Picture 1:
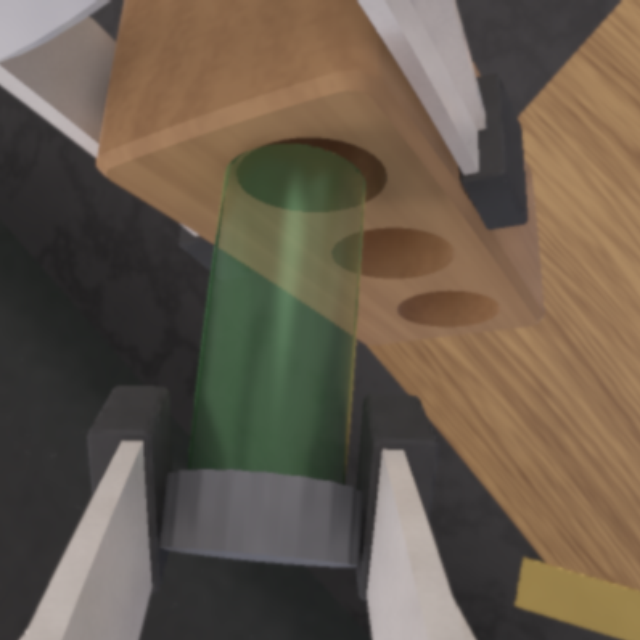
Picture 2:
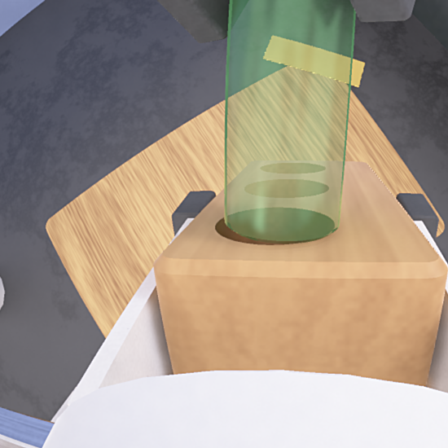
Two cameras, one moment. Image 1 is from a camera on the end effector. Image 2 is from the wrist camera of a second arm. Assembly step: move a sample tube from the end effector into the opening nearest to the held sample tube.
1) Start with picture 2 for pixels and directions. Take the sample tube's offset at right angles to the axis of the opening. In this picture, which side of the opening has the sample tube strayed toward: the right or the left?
It has strayed toward the right.
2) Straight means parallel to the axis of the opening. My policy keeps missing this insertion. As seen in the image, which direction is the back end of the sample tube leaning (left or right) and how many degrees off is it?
Right, 3 degrees
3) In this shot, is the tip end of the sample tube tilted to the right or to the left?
It's tilted to the left.
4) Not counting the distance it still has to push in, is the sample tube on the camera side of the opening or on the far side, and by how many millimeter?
On the camera side, 3 mm.
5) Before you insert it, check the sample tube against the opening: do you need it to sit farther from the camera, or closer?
Farther
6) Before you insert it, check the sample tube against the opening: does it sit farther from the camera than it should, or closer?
Closer
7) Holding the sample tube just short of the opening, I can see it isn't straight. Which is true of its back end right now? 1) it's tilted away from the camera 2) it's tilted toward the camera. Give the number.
2
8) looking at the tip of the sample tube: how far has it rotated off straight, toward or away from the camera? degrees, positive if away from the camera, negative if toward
+2°
